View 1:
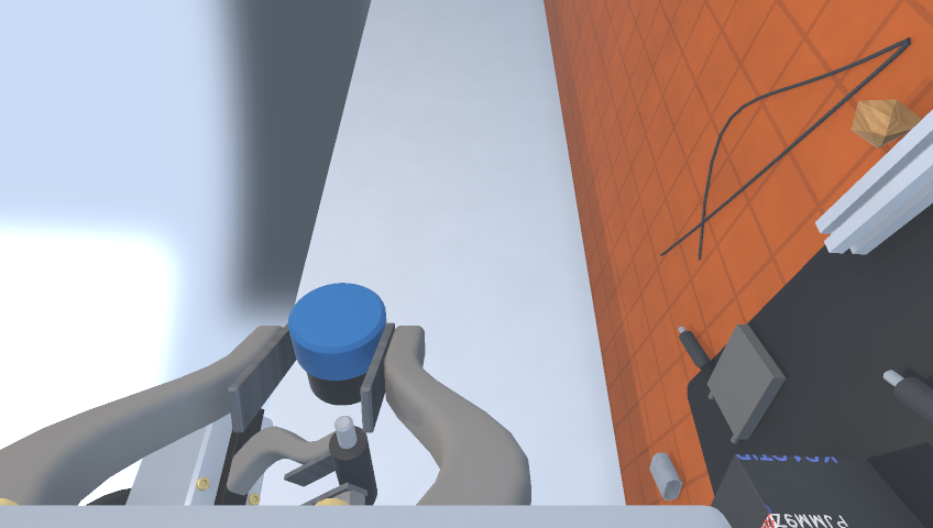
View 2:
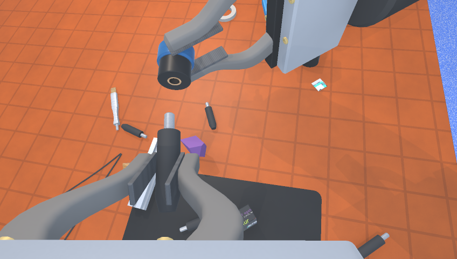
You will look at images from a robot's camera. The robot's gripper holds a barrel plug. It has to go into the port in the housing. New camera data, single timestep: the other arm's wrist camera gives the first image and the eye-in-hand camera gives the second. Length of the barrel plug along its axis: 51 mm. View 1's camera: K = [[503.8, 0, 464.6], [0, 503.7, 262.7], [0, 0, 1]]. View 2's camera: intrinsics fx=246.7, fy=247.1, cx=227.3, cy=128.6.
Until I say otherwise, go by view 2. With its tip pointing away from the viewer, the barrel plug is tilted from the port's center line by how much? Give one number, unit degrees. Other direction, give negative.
-1

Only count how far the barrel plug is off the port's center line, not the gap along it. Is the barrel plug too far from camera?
No

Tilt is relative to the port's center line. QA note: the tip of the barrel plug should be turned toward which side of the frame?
Right
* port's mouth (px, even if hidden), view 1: (347, 374)
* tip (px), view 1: (343, 421)
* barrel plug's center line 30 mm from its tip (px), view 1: (355, 473)
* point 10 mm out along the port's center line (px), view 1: (350, 395)
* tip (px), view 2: (169, 113)
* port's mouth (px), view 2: (174, 81)
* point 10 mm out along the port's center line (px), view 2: (173, 95)
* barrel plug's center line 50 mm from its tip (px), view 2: (167, 209)
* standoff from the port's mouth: 23.6 mm
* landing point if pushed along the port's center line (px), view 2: (172, 77)
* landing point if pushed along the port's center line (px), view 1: (334, 374)

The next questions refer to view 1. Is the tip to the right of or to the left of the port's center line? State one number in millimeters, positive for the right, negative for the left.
-3.2

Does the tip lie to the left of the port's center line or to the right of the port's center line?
left
